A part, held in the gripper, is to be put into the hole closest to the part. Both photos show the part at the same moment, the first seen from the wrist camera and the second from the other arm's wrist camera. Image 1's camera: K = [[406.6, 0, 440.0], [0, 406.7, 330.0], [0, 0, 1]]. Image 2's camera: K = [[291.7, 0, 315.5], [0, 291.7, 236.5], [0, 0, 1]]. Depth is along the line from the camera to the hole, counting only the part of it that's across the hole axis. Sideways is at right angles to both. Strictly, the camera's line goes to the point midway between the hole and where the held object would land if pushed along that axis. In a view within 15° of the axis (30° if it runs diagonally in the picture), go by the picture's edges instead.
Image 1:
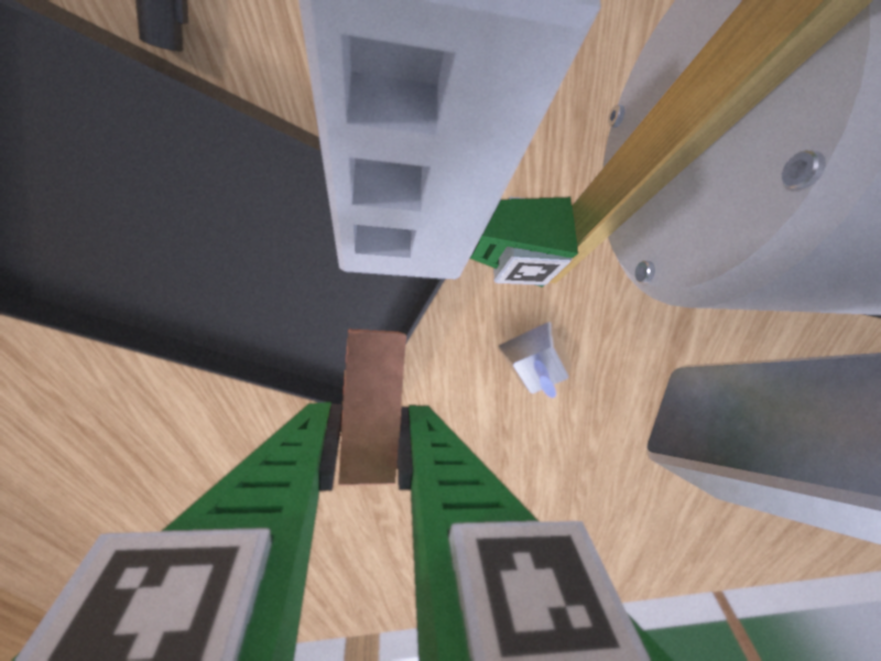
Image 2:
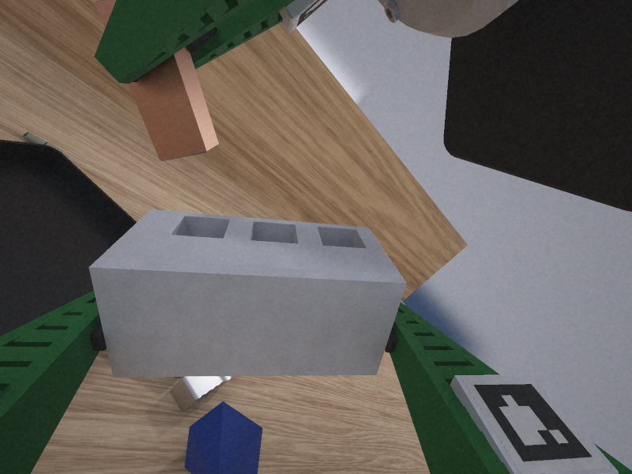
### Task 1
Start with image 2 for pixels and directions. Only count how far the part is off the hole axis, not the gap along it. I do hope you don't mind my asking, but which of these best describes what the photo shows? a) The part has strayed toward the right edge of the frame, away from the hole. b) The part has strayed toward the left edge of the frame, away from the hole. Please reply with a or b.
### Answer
b
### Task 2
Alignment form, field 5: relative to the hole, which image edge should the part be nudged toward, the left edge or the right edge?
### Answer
Right edge
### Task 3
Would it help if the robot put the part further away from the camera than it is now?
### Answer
No
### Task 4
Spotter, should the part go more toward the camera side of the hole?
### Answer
Yes
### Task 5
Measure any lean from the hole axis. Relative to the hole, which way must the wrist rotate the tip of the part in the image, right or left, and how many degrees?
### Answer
Left, 18 degrees
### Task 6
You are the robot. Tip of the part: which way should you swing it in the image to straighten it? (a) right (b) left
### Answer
b
